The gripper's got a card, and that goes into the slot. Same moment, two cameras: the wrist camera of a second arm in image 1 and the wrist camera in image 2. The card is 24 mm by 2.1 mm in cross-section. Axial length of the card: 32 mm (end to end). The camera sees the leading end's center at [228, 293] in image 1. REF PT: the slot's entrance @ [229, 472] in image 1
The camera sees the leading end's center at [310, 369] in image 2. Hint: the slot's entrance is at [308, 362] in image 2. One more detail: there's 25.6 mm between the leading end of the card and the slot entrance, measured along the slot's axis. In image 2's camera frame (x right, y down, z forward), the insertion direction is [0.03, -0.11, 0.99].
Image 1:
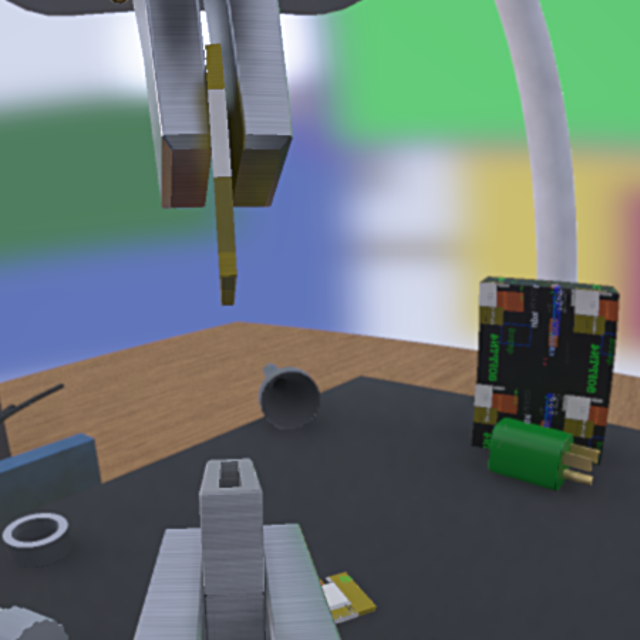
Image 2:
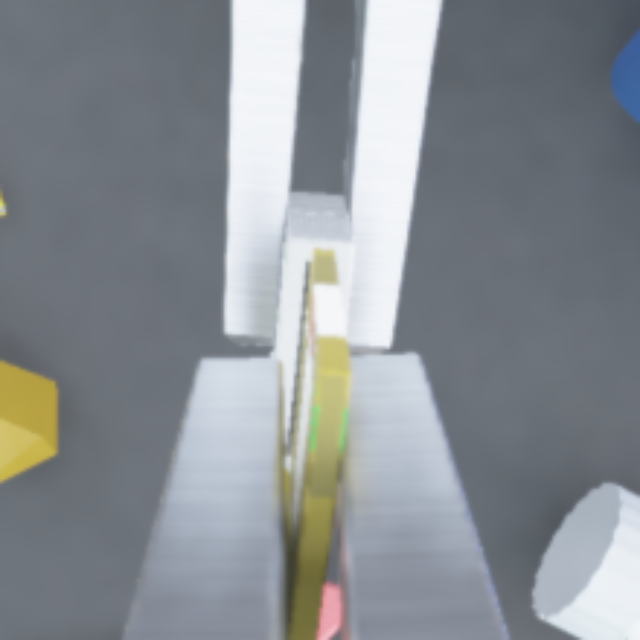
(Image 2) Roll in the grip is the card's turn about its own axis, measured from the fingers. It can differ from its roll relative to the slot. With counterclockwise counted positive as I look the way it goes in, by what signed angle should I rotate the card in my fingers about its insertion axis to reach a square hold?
6.8°

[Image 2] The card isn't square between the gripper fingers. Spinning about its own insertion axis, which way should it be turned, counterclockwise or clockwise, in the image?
counterclockwise

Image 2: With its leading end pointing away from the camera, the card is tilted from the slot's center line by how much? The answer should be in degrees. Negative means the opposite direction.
0.0

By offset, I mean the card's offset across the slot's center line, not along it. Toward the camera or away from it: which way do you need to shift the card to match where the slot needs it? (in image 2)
Away

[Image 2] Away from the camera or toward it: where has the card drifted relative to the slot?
Toward it

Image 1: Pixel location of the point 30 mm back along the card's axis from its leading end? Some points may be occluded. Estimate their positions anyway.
[215, 98]

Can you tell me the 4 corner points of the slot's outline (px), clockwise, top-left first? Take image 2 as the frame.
[305, 260], [332, 263], [310, 458], [285, 456]

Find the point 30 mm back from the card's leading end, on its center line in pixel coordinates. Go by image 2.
[315, 520]

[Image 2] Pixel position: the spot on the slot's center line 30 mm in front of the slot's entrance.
[311, 473]

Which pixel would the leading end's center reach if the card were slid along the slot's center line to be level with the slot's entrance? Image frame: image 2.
[308, 291]

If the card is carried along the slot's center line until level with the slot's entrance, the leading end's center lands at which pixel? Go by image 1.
[236, 482]
